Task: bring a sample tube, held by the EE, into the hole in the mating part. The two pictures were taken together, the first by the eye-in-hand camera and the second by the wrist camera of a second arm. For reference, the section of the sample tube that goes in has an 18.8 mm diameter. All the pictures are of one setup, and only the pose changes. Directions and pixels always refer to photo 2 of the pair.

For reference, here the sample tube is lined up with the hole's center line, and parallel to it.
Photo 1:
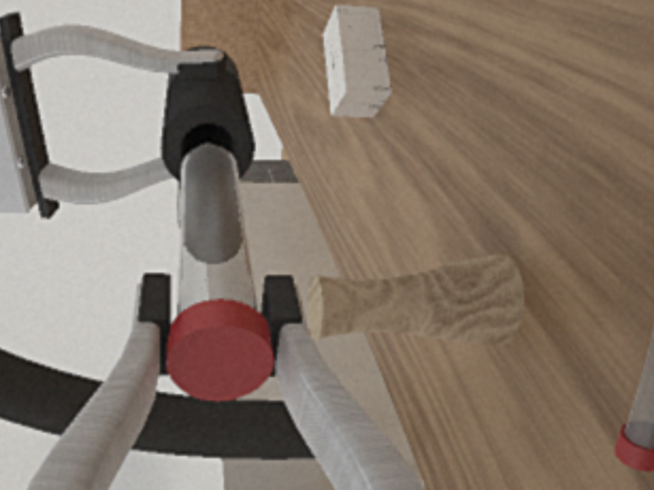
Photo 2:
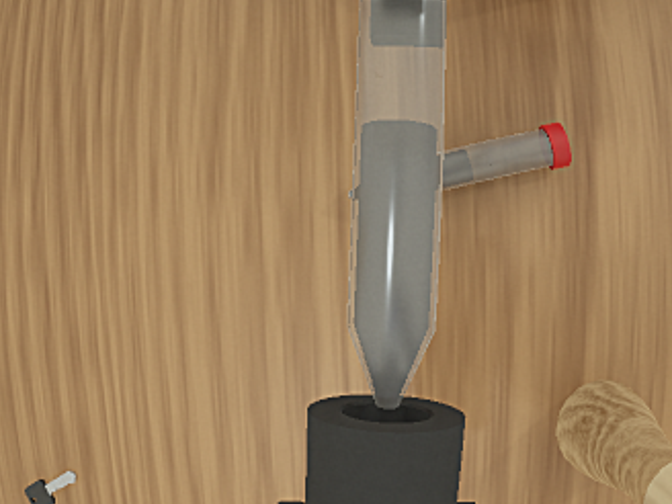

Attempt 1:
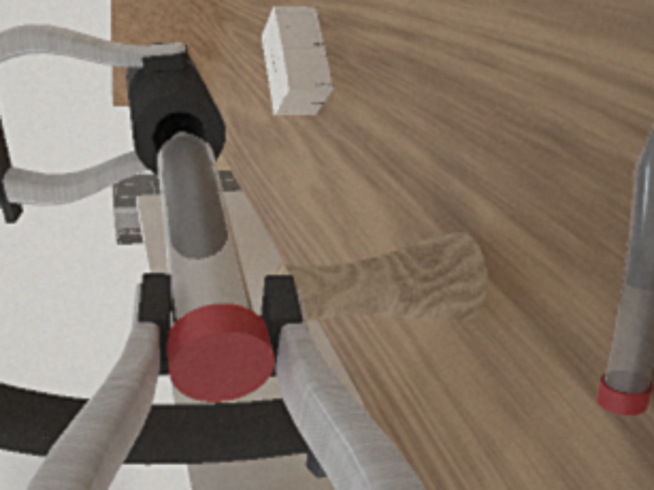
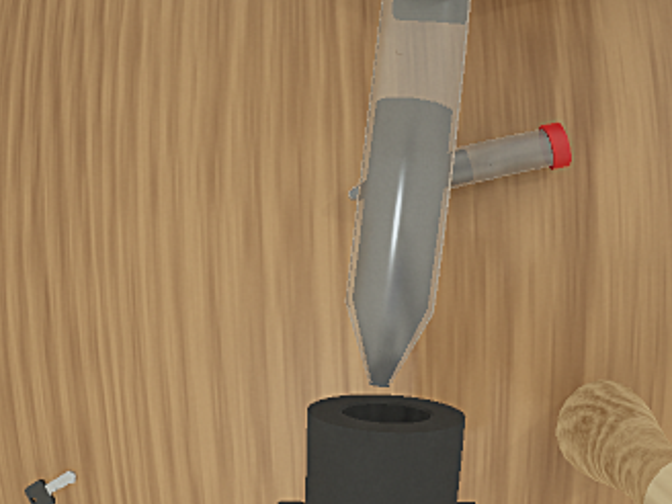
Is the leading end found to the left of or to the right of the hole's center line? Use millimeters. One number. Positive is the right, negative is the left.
-1.9

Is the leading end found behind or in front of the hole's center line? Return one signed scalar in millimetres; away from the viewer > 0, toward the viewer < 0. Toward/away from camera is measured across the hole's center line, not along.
0.2

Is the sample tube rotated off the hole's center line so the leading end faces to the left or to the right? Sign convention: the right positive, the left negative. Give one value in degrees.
-5

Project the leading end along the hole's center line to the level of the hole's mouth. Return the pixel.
[377, 410]

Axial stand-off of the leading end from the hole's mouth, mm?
5.8 mm

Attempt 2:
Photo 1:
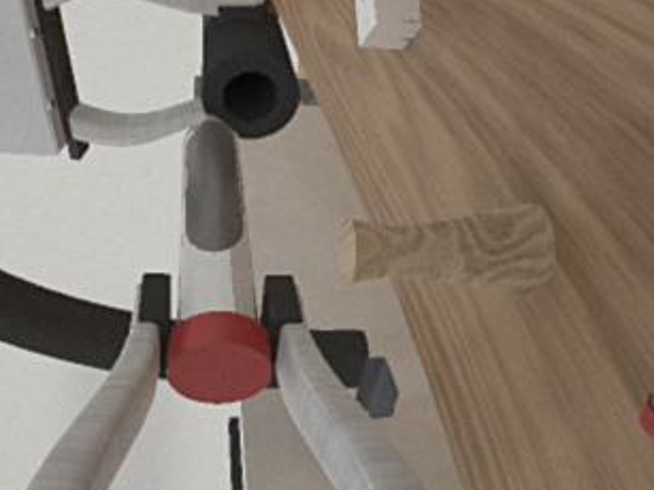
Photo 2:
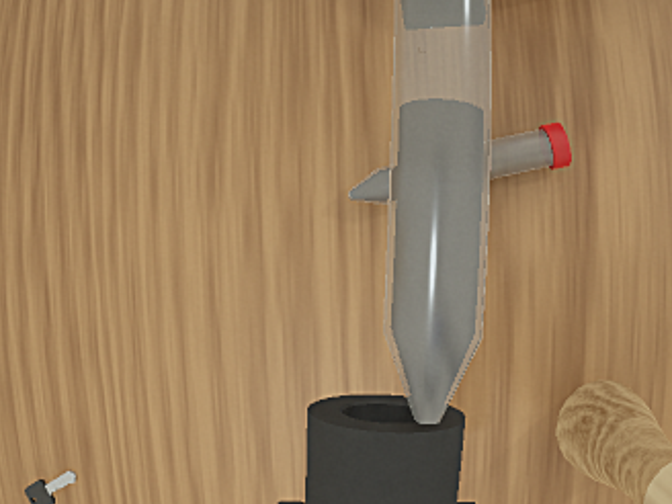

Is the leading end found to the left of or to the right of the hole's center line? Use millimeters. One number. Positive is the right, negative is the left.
8.4

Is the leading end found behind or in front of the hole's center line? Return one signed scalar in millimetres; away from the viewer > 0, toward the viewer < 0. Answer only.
-14.1

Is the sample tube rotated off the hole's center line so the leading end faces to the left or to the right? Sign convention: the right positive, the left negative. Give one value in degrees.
0

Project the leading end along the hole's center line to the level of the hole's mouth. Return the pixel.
[426, 430]

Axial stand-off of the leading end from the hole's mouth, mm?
1.9 mm

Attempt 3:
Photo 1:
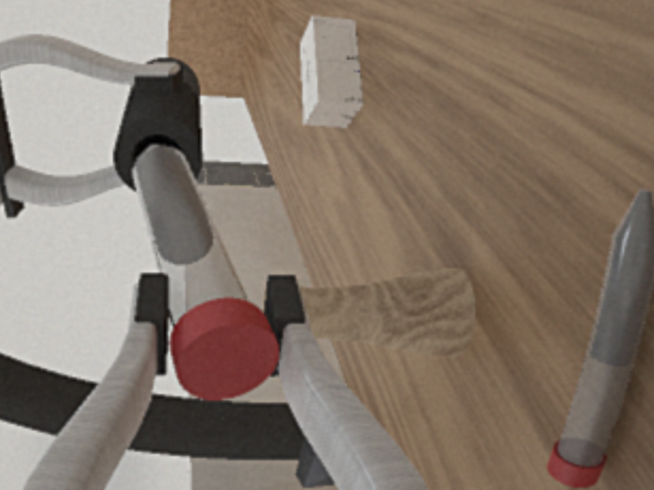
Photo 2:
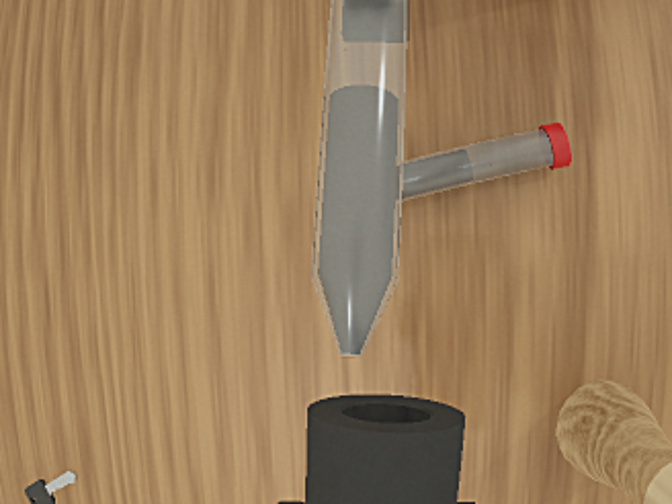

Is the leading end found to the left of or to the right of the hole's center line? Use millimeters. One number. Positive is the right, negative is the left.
-8.3

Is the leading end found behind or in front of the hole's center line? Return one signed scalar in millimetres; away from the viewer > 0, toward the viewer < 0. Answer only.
-0.5

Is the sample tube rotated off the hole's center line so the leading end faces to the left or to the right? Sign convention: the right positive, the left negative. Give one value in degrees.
0

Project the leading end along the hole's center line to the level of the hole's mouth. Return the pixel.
[348, 409]

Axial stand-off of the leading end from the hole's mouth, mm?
11.5 mm
